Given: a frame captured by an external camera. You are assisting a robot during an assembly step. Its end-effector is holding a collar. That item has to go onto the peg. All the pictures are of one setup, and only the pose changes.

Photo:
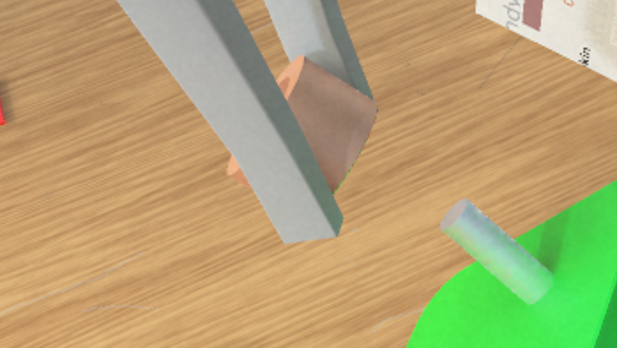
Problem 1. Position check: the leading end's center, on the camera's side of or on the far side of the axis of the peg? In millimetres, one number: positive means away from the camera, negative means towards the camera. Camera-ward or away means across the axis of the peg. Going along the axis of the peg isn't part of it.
-7.0
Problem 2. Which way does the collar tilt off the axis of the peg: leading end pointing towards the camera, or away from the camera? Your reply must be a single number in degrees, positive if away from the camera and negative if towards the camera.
-0.8
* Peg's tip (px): (453, 213)
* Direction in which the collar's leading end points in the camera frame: [0.82, 0.51, 0.24]

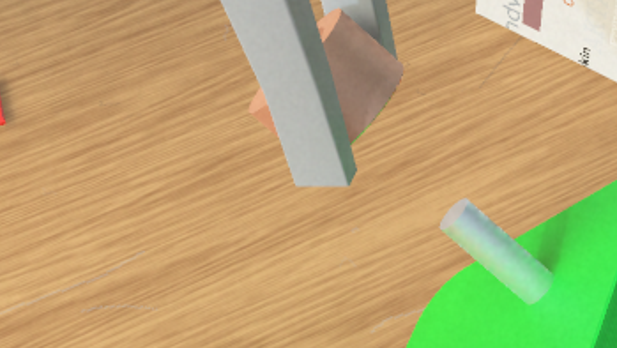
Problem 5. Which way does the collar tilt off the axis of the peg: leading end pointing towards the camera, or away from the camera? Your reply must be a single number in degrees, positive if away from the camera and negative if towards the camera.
-0.4
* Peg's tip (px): (453, 213)
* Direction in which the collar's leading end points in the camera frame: [0.73, 0.63, 0.25]

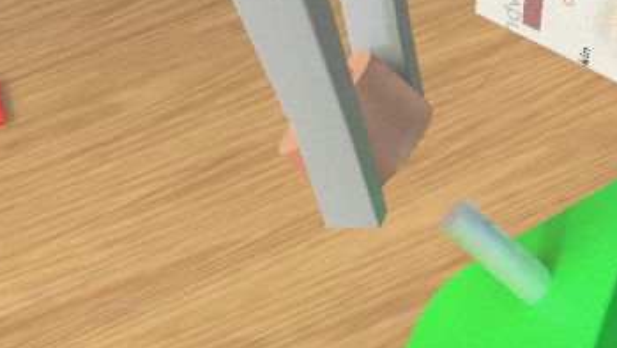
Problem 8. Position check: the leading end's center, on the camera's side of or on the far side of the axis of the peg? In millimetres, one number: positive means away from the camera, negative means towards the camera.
0.0
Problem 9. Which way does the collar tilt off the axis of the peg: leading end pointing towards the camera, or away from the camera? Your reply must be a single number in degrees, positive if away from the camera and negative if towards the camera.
0.0
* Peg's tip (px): (453, 213)
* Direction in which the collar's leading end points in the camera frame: [0.73, 0.63, 0.25]

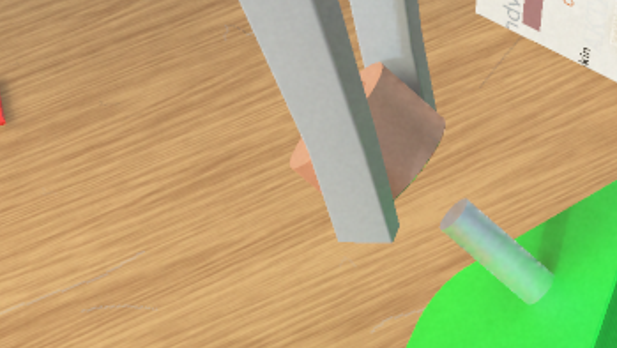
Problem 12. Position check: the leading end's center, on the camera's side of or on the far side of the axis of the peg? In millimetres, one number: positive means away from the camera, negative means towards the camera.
-3.4
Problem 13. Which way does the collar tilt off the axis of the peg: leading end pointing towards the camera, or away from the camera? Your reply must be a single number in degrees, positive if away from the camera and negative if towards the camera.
0.0
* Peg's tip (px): (453, 213)
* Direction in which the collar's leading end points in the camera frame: [0.73, 0.63, 0.25]

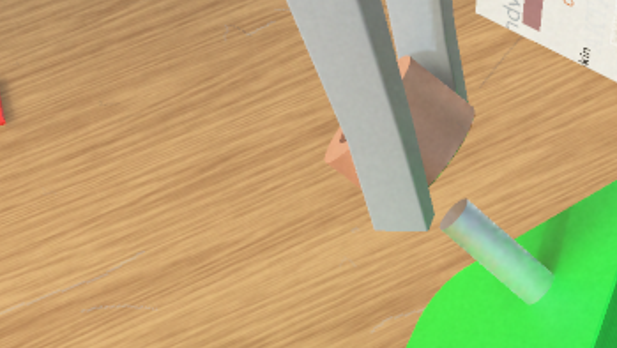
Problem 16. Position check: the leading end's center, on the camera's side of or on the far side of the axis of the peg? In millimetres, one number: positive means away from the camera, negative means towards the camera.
2.0
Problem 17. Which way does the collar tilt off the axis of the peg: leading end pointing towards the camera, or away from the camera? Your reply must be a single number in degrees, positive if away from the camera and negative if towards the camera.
-2.1
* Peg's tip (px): (453, 213)
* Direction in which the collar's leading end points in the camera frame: [0.77, 0.60, 0.22]

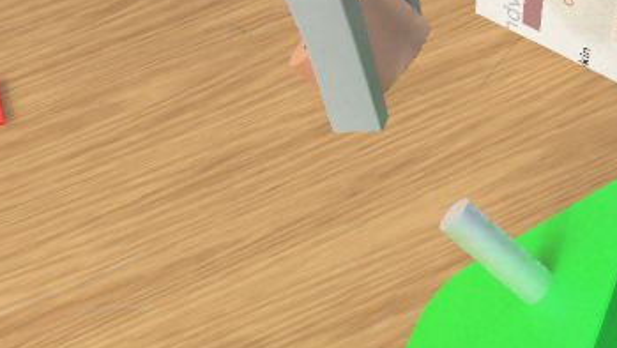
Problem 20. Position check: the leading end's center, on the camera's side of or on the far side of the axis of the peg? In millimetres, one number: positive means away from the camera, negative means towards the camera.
31.8
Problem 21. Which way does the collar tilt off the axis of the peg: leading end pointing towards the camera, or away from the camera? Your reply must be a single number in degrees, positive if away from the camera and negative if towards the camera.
0.0
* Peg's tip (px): (453, 213)
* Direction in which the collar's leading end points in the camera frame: [0.73, 0.63, 0.25]

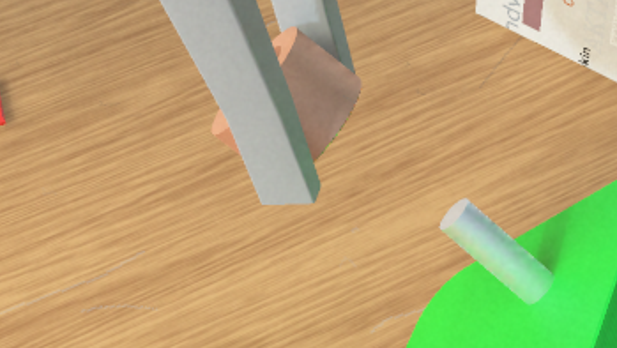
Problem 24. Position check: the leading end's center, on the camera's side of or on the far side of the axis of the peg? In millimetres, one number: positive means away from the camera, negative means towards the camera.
7.2
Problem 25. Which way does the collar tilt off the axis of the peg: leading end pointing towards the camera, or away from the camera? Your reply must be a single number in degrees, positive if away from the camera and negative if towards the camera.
2.3
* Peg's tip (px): (453, 213)
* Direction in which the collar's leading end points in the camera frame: [0.76, 0.59, 0.29]

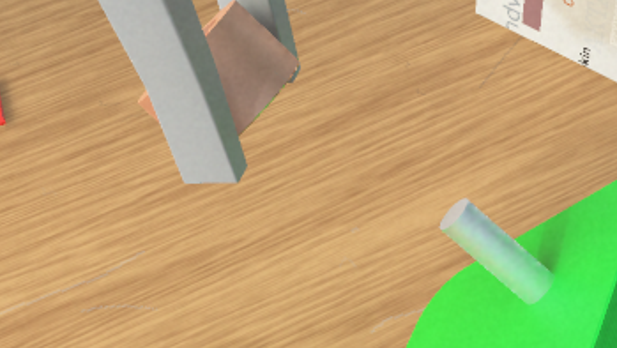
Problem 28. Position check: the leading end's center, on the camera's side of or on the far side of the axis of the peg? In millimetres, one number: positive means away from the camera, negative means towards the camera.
-5.1
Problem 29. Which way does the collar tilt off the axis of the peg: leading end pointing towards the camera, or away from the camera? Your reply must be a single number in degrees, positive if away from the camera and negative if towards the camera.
-2.9
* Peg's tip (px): (453, 213)
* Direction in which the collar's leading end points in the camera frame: [0.71, 0.67, 0.20]
